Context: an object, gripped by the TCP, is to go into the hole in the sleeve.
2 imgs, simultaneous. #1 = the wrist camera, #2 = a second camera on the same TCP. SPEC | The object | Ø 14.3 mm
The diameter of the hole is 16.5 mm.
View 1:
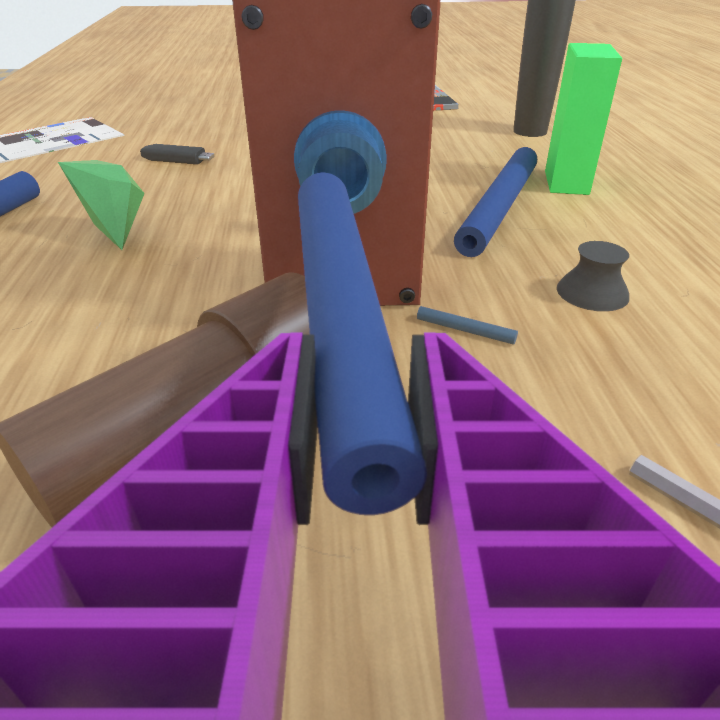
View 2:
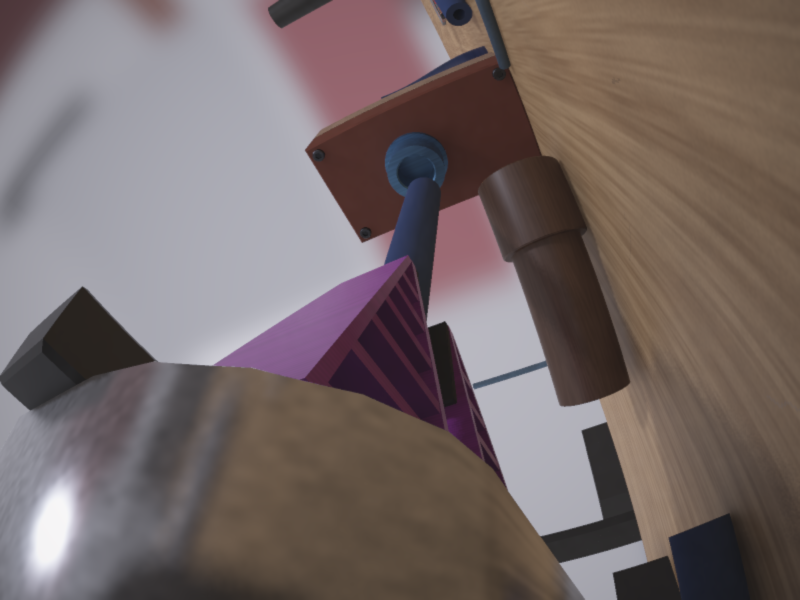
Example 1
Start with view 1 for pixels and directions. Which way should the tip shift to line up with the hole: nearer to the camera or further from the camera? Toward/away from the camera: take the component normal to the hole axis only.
nearer
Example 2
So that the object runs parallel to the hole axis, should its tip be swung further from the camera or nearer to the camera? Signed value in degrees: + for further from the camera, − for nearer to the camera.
-3
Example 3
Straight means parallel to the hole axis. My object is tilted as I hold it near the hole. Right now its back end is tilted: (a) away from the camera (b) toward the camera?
b
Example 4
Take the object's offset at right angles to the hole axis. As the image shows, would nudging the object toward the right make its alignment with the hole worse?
No
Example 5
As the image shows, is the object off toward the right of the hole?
No
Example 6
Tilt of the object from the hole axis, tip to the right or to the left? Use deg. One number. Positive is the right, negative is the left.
-5
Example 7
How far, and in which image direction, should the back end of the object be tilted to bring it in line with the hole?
5° to the left
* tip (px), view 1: (322, 197)
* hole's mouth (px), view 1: (340, 175)
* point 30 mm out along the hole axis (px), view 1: (341, 217)
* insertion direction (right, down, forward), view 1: [-0.04, -0.61, 0.79]
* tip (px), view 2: (424, 193)
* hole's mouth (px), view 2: (416, 173)
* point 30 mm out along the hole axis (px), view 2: (415, 200)
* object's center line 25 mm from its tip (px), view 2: (419, 216)
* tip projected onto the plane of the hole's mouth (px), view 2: (423, 181)
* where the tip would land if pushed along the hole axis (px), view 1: (323, 180)
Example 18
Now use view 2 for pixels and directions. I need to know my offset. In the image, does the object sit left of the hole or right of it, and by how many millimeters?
Right of it, 3.4 mm
